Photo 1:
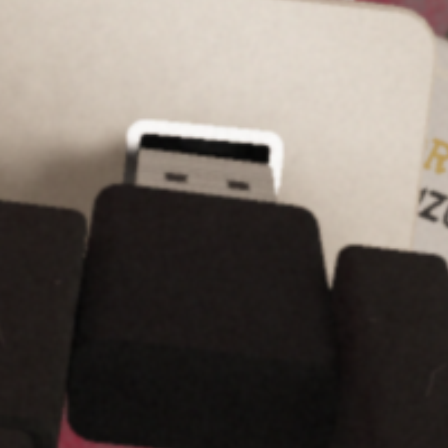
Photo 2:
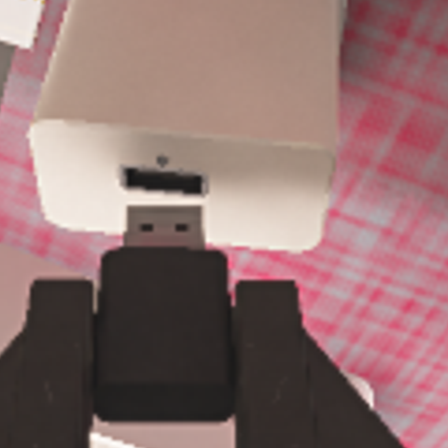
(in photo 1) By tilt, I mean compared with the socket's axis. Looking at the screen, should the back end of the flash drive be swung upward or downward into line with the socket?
upward
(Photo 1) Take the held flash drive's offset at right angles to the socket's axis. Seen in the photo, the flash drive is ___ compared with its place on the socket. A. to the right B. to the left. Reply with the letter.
B
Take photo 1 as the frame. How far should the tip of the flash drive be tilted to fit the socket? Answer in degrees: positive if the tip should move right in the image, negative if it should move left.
-9°
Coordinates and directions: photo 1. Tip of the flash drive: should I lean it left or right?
Left.
